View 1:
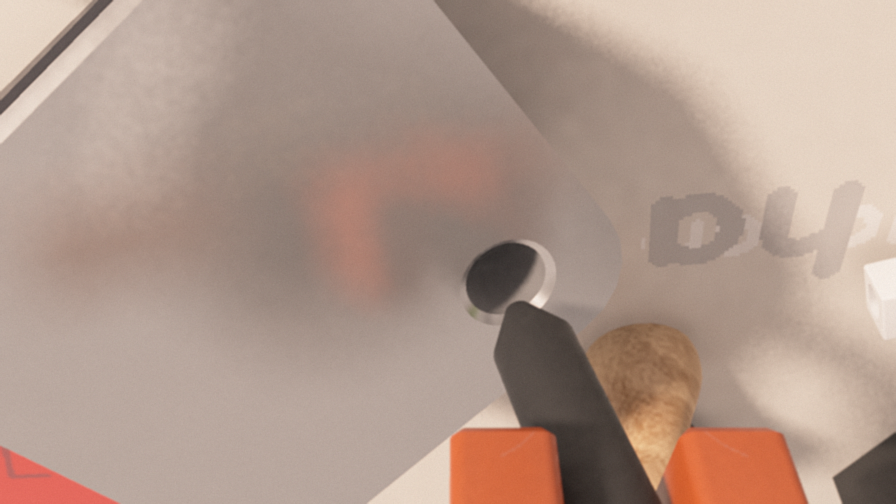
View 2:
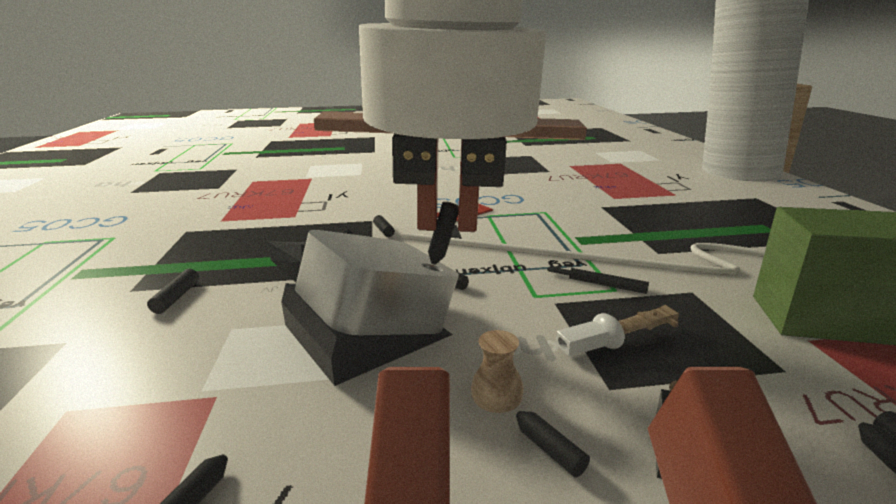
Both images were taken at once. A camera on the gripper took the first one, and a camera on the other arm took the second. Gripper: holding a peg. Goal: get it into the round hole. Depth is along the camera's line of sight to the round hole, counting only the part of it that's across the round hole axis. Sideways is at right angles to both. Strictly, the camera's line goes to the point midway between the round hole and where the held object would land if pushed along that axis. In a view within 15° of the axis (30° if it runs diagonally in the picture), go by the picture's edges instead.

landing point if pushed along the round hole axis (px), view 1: [509, 297]
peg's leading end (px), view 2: [433, 263]
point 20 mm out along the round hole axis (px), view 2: [442, 231]
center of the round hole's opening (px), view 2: [431, 267]
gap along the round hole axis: 3 mm
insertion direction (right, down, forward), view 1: [-0.25, -0.49, 0.84]

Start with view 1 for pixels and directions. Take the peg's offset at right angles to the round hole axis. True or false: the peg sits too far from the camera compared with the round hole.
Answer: True

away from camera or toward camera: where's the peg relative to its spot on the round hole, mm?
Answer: away from camera, 2 mm
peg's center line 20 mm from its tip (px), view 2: [443, 229]
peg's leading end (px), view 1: [517, 309]
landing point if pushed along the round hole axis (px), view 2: [432, 268]
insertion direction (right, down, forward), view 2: [-0.28, 0.94, 0.18]

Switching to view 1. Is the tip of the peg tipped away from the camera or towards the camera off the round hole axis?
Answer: towards

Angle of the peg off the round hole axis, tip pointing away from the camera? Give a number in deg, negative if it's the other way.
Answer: -10

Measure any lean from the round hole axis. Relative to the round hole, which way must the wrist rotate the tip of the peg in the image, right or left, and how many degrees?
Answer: Left, 5 degrees

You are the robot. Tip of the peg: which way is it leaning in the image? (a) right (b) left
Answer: a
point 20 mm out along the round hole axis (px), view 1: [574, 390]
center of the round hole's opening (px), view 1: [508, 283]
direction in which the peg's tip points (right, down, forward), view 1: [-0.25, -0.65, 0.72]
